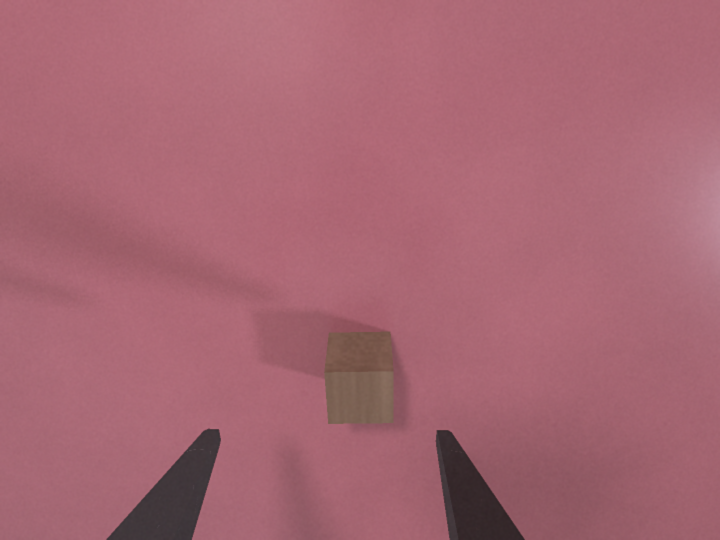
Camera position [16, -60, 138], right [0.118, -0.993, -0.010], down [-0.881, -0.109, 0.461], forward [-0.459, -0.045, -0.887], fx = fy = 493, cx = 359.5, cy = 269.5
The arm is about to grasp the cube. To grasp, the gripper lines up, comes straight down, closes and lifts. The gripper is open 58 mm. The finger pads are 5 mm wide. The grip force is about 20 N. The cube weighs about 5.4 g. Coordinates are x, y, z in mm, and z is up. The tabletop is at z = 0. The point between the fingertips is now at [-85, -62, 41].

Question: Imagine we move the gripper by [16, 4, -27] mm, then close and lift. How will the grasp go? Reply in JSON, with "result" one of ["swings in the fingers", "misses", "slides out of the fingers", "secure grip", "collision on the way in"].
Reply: {"result": "misses"}

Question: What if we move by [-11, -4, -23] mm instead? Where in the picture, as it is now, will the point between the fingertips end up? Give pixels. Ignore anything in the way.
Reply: [341, 405]
